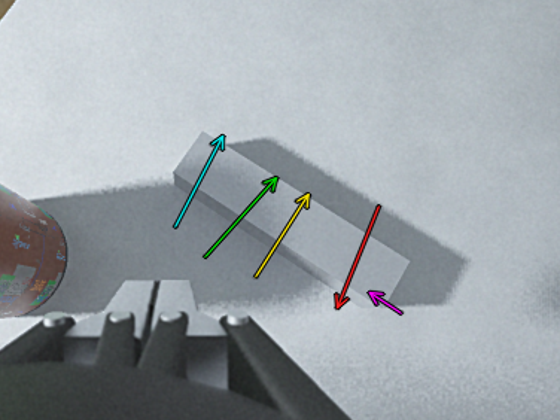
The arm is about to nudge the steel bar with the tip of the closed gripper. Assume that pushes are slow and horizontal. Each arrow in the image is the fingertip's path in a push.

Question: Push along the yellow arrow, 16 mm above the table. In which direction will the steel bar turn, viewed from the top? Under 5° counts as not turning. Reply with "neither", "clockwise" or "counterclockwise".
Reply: counterclockwise
